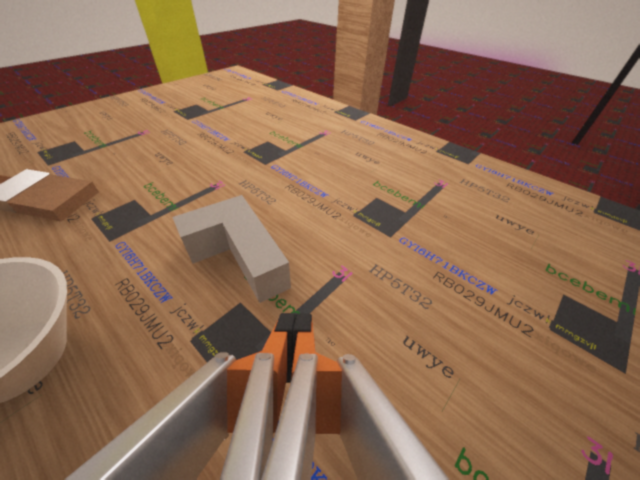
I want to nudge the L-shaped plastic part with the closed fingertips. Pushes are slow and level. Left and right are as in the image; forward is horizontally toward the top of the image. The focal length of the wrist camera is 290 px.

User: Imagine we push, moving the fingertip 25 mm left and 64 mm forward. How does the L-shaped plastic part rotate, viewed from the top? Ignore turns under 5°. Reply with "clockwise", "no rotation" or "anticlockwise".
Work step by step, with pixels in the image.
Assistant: The push goes from (295, 336) to (264, 247).
In the image, it goes mostly up.
The center of mass is at (237, 241). Projected to the push's height, it's at (235, 234).
The push's line passes right of the center of mass.
Pushing up, right of the center of mass, turns it counterclockwise.
Answer: anticlockwise
